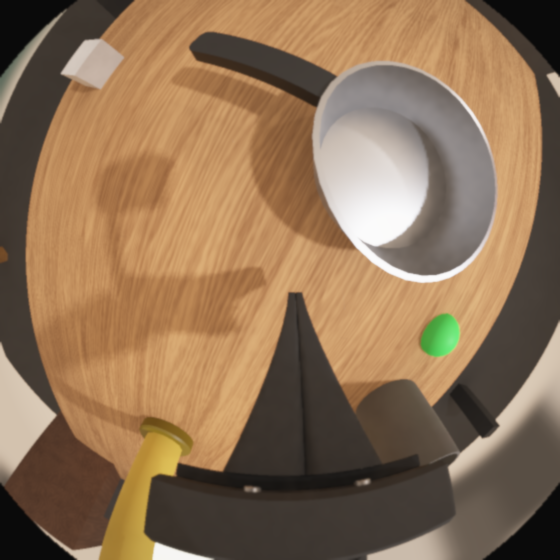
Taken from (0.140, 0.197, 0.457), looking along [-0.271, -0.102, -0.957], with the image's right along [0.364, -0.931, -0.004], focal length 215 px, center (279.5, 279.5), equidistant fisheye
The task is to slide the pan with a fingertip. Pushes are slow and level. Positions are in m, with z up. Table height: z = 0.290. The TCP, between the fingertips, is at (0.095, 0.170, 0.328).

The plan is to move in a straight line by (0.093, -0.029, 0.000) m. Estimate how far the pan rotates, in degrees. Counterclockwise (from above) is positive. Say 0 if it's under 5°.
0

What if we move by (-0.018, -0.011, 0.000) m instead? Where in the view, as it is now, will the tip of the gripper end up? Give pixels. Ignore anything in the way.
(299, 327)
